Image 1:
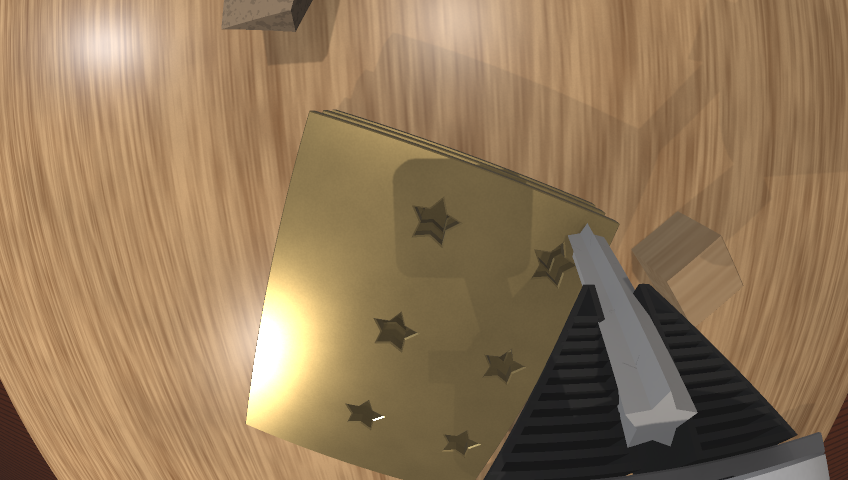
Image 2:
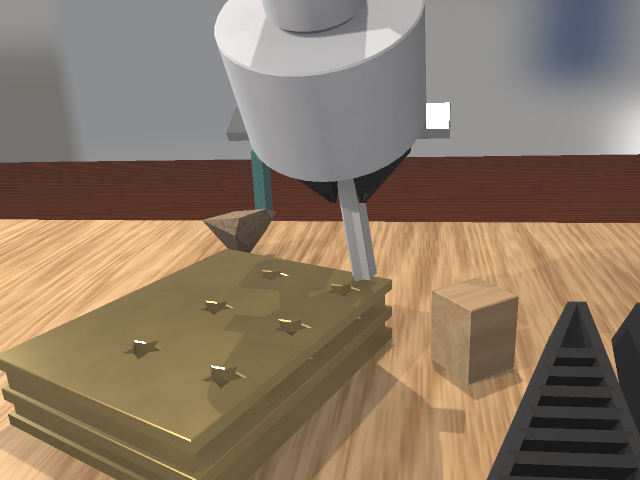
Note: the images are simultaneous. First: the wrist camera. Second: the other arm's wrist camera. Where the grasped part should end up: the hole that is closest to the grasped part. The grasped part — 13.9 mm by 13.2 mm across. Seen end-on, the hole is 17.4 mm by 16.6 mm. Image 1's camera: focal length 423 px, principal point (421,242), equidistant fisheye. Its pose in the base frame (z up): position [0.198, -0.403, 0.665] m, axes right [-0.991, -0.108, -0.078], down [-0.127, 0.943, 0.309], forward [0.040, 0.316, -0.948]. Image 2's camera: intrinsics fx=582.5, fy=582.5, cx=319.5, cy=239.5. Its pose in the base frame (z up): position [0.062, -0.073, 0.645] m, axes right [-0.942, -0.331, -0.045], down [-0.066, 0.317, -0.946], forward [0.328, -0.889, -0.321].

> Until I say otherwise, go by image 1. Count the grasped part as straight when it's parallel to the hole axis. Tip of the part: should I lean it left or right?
Left.

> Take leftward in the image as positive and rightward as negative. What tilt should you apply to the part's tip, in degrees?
7°

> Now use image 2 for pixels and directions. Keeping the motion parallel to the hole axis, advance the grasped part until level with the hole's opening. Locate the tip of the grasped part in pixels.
(364,282)

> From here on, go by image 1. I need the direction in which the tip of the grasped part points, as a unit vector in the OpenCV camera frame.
[0.21, -0.33, 0.92]

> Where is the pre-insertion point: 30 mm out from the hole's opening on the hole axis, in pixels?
(573,299)

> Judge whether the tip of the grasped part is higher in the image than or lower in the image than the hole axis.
Higher

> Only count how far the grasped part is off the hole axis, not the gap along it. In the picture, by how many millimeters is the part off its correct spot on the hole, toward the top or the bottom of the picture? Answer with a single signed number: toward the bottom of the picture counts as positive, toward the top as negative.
-10.6 mm

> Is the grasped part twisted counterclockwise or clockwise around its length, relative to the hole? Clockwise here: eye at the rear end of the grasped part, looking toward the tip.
Counterclockwise

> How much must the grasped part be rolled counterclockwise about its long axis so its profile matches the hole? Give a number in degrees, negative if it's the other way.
-20

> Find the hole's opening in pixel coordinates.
(553,265)

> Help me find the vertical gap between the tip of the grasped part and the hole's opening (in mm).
3.5 mm

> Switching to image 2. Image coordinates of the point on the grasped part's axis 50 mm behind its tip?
(349,190)

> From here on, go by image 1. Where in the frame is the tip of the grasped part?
(585,242)

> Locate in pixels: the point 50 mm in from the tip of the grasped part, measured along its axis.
(613,305)

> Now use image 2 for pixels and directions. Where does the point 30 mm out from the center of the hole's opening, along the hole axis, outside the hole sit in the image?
(340,236)

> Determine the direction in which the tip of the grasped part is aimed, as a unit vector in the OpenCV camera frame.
[0.18, 0.93, 0.31]

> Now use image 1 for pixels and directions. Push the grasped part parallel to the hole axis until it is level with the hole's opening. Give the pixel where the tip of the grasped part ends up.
(582,239)

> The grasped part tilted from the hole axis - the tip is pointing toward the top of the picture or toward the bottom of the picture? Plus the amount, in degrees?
Up, 1 degree

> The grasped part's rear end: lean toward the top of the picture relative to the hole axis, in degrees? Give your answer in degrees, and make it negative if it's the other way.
-1

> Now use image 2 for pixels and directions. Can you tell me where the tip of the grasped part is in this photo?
(364,276)

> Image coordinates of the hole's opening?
(342,288)
